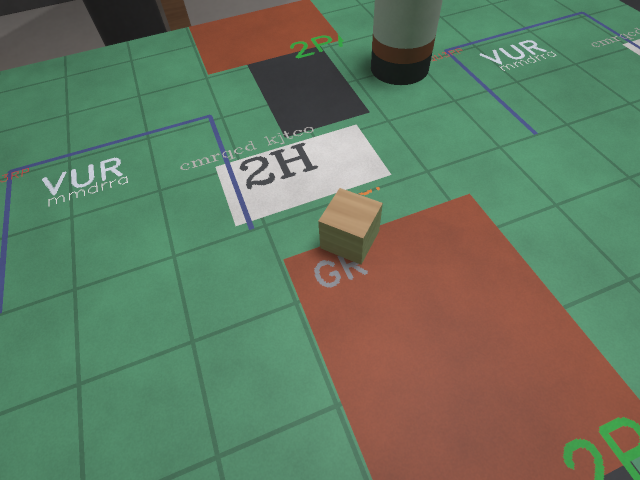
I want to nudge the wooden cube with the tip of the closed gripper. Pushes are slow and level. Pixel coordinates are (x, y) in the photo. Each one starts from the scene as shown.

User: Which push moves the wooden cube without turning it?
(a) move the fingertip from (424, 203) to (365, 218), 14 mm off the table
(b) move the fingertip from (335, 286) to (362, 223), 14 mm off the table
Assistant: (a)
